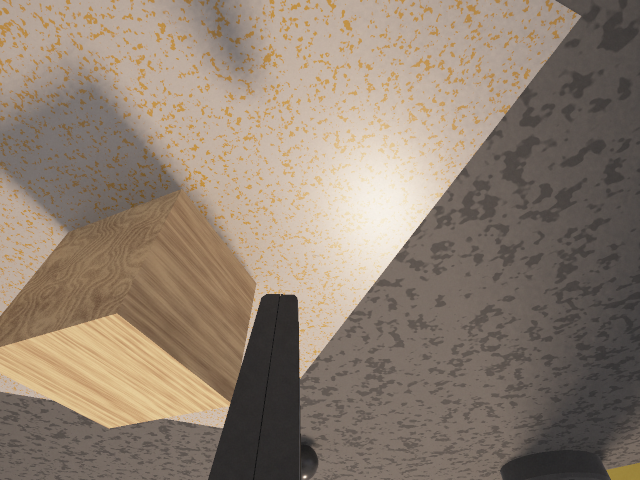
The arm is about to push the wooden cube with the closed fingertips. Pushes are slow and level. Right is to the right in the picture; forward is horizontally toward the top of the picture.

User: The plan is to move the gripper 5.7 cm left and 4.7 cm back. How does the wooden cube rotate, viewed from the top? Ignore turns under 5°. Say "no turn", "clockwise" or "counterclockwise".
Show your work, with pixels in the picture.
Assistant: The push goes from (281, 301) to (134, 381).
In the picture, it goes mostly left.
The center of mass is at (144, 311). Projected to the push's height, it's at (118, 369).
The push's line passes below the center of mass.
Pushing left, below the center of mass, turns it clockwise.
Answer: clockwise

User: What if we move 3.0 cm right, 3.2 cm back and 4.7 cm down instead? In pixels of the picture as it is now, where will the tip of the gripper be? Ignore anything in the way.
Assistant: (365, 262)

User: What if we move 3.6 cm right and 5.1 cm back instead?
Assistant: (386, 389)
